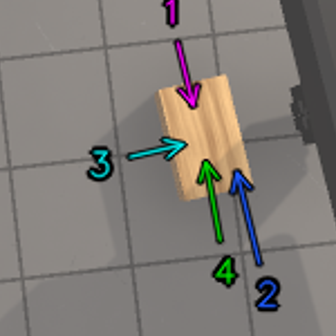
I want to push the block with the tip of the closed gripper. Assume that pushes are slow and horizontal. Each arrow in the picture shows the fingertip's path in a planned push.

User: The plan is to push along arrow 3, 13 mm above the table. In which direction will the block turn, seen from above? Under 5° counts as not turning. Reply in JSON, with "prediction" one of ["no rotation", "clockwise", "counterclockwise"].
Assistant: {"prediction": "no rotation"}
